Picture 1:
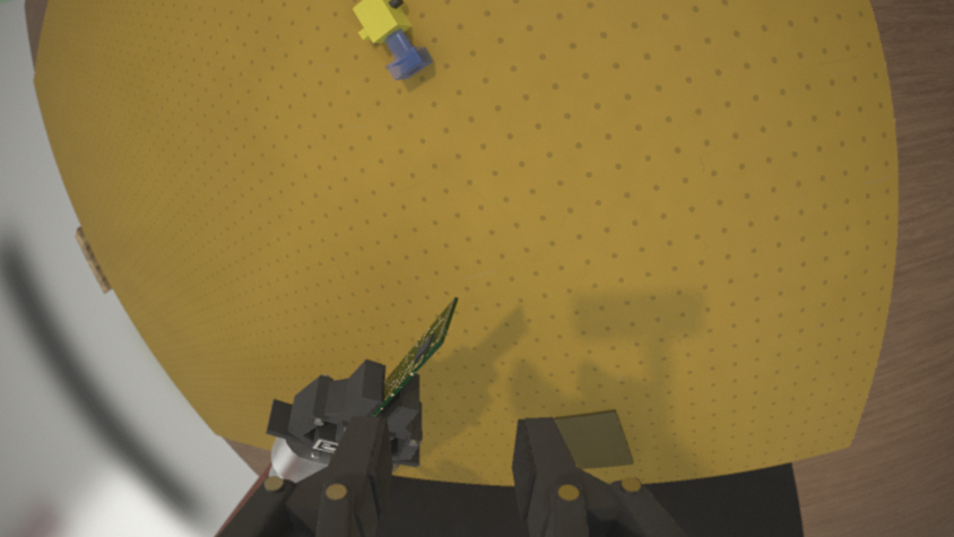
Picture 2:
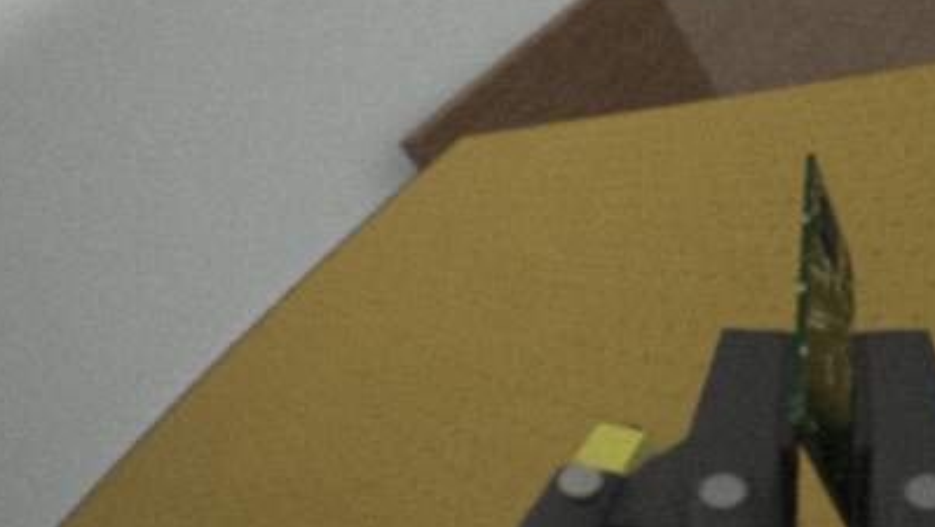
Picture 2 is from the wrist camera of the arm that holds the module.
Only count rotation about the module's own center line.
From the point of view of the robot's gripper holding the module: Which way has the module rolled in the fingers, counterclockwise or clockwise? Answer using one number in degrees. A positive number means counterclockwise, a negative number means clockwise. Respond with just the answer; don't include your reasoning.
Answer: 17.4

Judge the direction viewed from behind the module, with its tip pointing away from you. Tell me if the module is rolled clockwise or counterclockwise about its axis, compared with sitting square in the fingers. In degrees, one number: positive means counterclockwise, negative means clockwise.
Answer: 17.4
